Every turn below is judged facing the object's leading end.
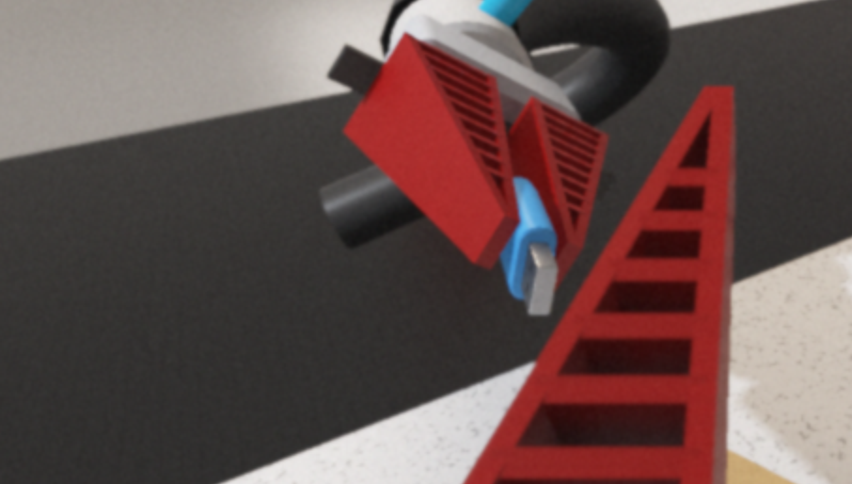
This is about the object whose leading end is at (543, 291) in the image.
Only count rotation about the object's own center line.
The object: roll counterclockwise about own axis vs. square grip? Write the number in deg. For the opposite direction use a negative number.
21.9

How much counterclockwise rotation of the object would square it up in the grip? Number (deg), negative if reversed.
-21.9
